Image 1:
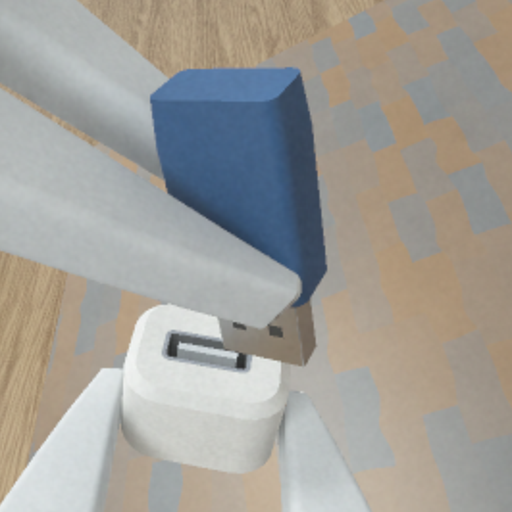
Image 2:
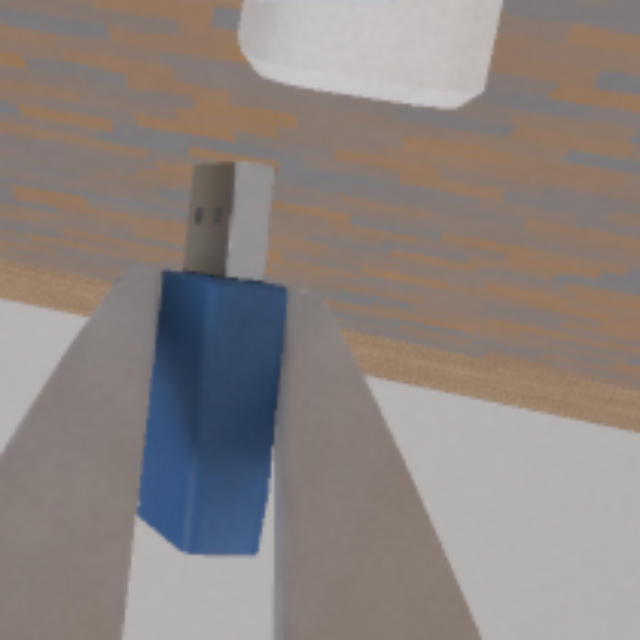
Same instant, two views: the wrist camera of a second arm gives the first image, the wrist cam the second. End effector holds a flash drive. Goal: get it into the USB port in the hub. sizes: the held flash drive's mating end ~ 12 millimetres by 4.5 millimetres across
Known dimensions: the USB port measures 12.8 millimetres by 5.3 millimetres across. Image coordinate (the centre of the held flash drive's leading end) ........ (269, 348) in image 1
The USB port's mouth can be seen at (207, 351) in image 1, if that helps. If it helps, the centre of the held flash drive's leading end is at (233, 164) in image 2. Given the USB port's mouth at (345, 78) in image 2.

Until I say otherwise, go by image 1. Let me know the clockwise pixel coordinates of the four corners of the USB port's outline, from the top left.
(170, 332), (248, 346), (246, 370), (165, 355)
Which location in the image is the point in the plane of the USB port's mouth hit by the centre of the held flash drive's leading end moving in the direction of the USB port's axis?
(255, 403)
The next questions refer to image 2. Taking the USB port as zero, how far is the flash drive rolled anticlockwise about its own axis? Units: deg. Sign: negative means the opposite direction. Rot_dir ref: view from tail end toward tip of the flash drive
-20
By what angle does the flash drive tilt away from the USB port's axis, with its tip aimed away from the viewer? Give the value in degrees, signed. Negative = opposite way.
17
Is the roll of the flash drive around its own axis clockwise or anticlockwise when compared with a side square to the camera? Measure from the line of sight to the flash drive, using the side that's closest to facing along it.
Clockwise
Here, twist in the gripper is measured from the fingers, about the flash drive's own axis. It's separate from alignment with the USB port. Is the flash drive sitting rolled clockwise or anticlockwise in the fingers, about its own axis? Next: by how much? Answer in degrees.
20 deg clockwise
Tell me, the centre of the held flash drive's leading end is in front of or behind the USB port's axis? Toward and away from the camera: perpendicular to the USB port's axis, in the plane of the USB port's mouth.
Behind
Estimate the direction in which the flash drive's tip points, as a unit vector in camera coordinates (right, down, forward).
[0.11, -0.99, 0.11]
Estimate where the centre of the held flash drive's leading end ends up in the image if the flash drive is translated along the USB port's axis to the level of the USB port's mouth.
(251, 53)
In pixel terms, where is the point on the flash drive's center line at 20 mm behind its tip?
(213, 353)
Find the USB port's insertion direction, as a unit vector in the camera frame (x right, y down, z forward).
[0.15, -0.97, -0.19]
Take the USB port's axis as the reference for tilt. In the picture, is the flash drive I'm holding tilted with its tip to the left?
Yes
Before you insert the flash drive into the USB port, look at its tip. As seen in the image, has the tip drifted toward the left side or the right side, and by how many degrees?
The left side, 4 degrees
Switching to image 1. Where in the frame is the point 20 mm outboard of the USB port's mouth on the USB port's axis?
(223, 254)
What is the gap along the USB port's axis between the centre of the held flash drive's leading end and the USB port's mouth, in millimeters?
12
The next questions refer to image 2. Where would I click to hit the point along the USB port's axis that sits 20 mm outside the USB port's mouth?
(309, 272)
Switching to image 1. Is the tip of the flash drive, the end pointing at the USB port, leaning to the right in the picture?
Yes
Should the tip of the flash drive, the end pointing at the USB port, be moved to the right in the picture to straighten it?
No
